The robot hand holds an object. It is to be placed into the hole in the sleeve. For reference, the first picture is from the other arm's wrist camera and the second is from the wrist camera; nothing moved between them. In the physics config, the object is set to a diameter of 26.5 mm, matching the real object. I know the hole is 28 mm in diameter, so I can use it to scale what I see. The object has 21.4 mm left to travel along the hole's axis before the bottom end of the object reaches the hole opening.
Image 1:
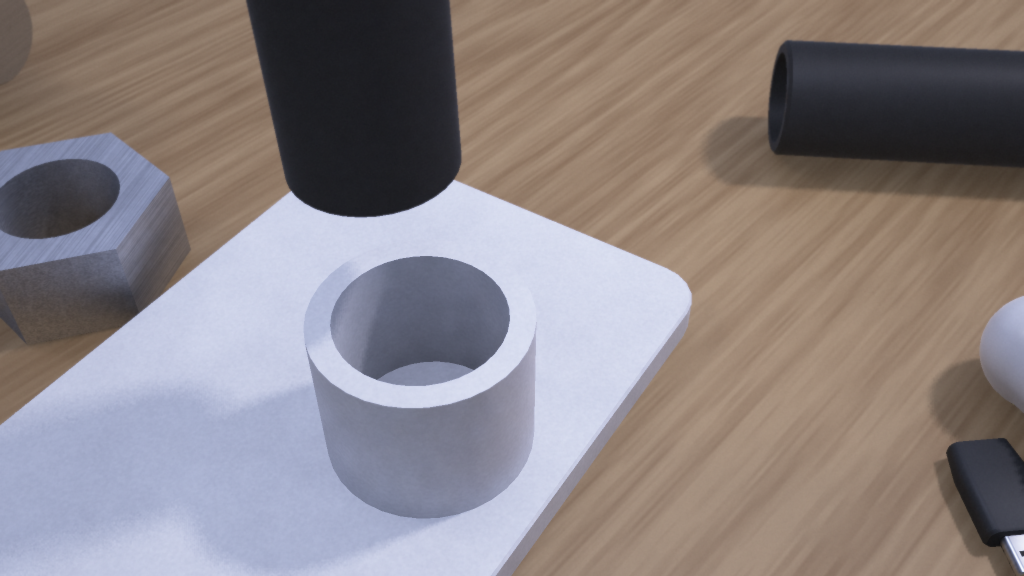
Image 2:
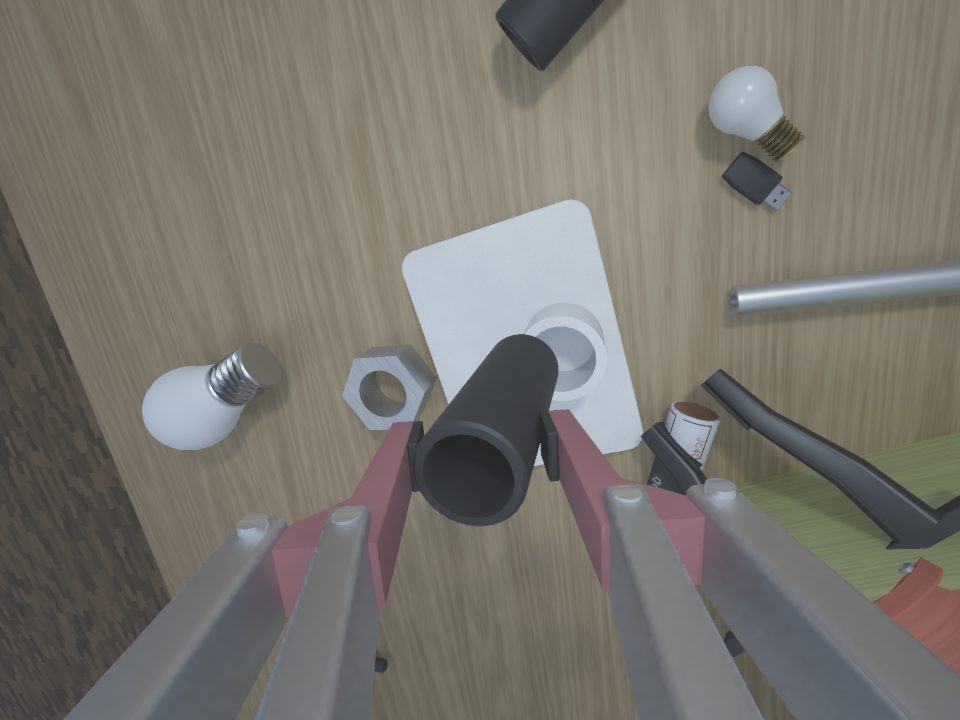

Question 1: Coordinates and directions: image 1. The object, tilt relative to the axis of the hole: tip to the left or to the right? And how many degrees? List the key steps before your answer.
Tip at [373, 161]
20 mm back along its center line: [355, 42]
If it were straight, that would be at [359, 45]
The difference has a component of 3.3 px to the left
At about 7.38 px/mm, that's 3.3 / 7.38 = 0.4 mm
Its tail end leans asin(0.4 / 20) = 1° that way, so its tip points to the right
=> right, 1°

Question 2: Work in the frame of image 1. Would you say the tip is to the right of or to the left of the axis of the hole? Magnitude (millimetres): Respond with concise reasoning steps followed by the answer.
Tip at [373, 161], hole at [420, 317]
Gap along the axis ≈ 21.4 mm
Pushed straight in, it lands at [386, 265]
Its miss has a component of 28.6 px to the left
Scale that way ≈ 6.27 px/mm
Offset = 28.6 / 6.27 = 4.6 mm
=> left, 4.6 mm

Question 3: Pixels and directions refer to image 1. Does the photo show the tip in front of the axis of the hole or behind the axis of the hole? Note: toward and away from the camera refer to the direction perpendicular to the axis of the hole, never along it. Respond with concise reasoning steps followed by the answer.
Image 1: tip at [373, 161], hole at [420, 317]
Image 2: tip at [522, 368], hole at [560, 359]
Let g be the gap along the axis, d the offset away from image 1's camera, and s the offset to the right in image 1
s ≈ -4.6 mm
In image 1 it looks 23.8 mm out along the axis: 0.69 g + 0.72 d + 0.01 s = 23.8
In image 2 it looks -13.3 mm across the axis (right is positive): -0.9 d + 0.44 s = -13.3
Solving: g = 21.5 mm, d = 12.5 mm
=> behind

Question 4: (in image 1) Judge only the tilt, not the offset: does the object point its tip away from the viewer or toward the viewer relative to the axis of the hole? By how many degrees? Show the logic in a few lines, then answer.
If it were straight, the object would be seen about 52° from end-on
It's seen about 55° from end-on
Its tail end leans 55 - 52 = 3° away from the viewer, so its tip points toward the viewer
=> toward, 3°
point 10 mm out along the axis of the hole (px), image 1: [416, 271]
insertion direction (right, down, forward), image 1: [0.00, 0.71, 0.70]
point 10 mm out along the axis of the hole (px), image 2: [559, 367]
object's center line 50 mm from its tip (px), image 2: [491, 429]
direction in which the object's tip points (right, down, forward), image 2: [0.25, -0.30, 0.92]
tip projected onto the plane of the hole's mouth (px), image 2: [528, 352]

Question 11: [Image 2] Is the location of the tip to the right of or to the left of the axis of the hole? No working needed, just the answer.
left

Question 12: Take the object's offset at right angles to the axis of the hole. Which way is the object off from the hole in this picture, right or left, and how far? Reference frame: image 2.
Left, 13.4 mm
